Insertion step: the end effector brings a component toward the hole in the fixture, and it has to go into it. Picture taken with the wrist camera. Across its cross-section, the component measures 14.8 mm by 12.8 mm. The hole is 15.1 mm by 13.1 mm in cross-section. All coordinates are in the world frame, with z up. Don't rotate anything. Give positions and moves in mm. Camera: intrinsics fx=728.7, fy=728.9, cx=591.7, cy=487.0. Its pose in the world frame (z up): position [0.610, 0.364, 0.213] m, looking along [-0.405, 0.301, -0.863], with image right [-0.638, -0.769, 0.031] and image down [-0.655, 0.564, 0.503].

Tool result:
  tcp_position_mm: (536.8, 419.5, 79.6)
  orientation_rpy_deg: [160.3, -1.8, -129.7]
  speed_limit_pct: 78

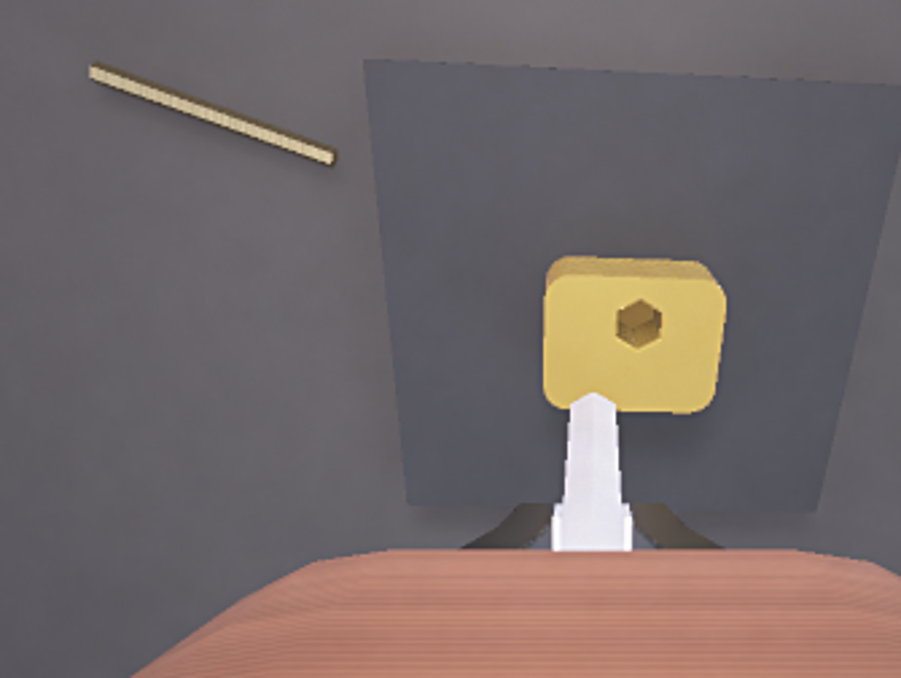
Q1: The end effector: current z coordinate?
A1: 79.6

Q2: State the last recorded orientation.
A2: [160.3, -1.8, -129.7]

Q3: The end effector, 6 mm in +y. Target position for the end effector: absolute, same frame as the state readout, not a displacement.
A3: (536.8, 425.5, 79.6)

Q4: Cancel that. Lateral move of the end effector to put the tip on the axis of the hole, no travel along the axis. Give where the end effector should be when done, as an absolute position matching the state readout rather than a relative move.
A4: (544.3, 394.8, 79.6)
